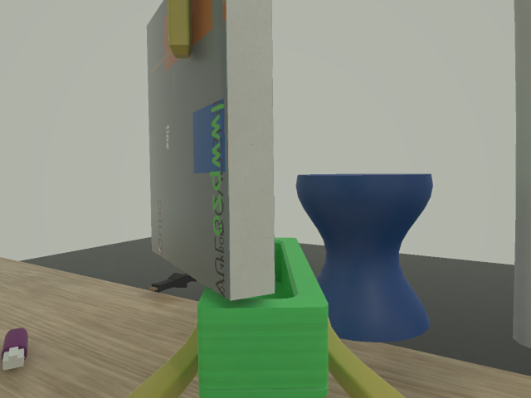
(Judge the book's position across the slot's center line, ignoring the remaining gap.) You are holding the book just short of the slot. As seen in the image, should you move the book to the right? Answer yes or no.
Yes

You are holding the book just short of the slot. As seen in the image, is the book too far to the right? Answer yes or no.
No

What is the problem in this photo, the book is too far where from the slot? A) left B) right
A

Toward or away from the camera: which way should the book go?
Away from the camera

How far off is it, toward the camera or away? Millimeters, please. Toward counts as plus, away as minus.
+11.1 mm

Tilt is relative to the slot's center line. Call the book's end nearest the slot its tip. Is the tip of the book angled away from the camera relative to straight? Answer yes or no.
no

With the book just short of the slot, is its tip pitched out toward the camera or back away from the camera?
Out toward the camera

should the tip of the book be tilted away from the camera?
yes
